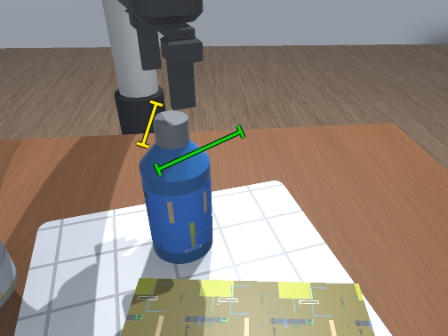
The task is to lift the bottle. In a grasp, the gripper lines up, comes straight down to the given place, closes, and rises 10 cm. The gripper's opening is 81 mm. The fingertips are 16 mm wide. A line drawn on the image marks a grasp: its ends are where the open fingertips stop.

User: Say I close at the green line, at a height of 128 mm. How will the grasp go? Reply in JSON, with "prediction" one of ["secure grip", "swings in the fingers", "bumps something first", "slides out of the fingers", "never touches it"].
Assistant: {"prediction": "never touches it"}
